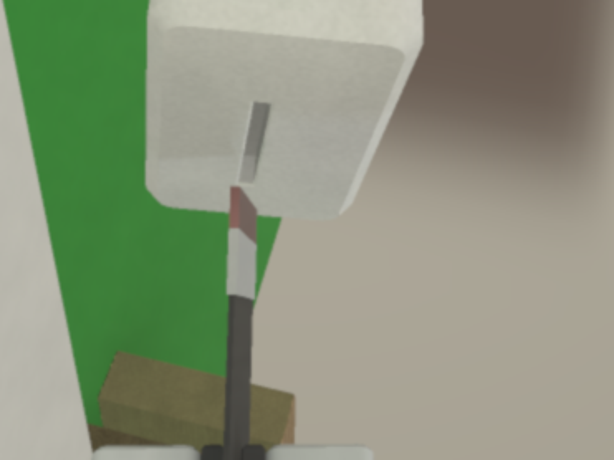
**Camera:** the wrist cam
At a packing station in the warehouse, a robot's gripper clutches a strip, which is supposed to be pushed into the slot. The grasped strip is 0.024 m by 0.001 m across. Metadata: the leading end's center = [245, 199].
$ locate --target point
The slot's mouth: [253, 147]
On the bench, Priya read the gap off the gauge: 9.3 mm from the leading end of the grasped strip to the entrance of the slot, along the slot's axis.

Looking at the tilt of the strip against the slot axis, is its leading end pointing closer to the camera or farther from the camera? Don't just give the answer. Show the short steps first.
If it were straight, the strip would be seen about 70° from end-on
It's seen about 84° from end-on
Its back end leans 84 - 70 = 14° farther from the camera, so its leading end points closer to the camera
So: Closer
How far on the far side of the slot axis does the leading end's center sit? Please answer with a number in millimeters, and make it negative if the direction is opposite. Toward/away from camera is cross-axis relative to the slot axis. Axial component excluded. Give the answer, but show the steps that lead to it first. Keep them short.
Leading end at [245, 199], slot at [253, 147]
Gap along the axis ≈ 9.3 mm
Pushed straight in, it lands at [251, 119]
Its miss has a component of 28.1 px closer to the camera
Scale that way ≈ 3.45 px/mm
Offset = 28.1 / 3.45 = 8.1 mm
So: -8.1
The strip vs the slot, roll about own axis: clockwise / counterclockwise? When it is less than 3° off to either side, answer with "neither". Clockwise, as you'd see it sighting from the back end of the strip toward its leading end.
Counterclockwise
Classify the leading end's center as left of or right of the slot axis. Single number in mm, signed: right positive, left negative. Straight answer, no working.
-0.5
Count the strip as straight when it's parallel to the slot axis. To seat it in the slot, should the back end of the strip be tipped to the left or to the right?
left
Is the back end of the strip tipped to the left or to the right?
right
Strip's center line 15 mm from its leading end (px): [240, 349]
